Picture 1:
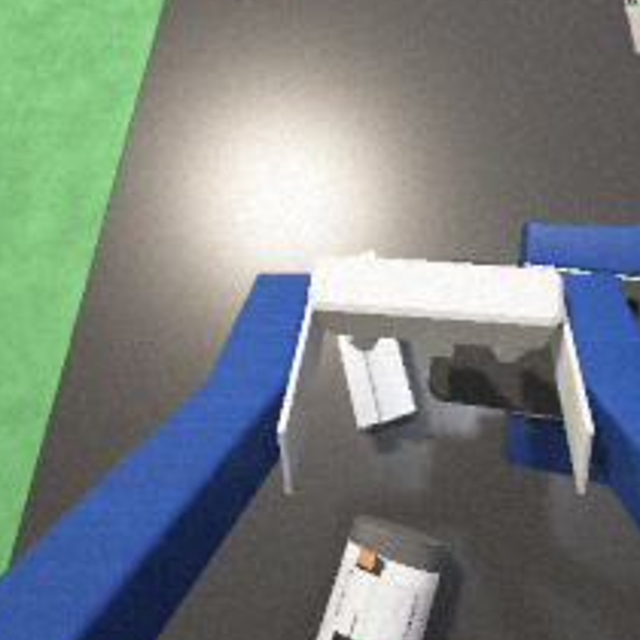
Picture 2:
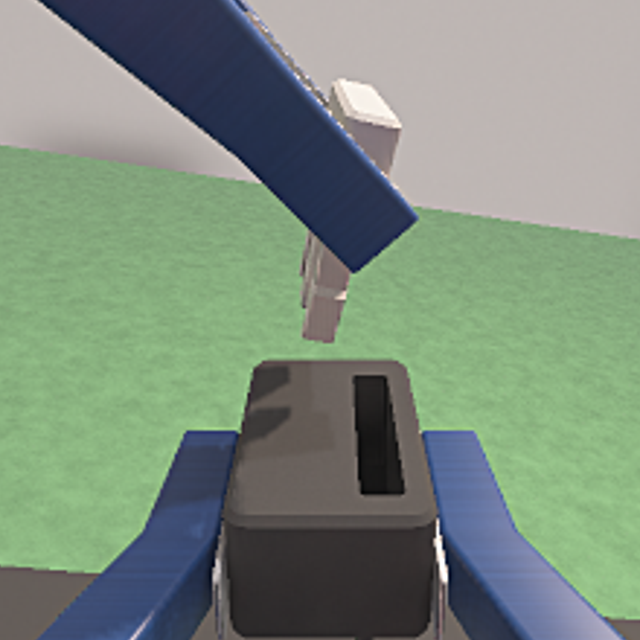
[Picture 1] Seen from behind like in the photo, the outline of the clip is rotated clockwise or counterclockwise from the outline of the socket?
counterclockwise
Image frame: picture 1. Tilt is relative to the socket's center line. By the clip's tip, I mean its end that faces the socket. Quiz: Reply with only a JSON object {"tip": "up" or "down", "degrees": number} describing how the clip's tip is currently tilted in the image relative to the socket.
{"tip": "down", "degrees": 13}
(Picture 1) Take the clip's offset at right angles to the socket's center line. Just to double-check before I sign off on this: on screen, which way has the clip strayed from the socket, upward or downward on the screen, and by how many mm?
Downward, 7.4 mm
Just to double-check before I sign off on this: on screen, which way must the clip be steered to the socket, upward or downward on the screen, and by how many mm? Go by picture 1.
Upward, 7.4 mm
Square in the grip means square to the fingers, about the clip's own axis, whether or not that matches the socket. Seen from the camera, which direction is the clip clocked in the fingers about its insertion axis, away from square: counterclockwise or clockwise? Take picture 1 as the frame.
clockwise
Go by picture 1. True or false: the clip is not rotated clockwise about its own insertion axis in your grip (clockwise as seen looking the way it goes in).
False
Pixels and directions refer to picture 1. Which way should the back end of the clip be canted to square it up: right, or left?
It should be canted left.
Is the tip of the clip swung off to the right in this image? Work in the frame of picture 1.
No.
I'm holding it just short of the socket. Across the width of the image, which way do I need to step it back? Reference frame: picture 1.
To the right.
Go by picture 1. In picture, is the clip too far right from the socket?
No
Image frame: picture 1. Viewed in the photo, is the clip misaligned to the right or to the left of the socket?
Left
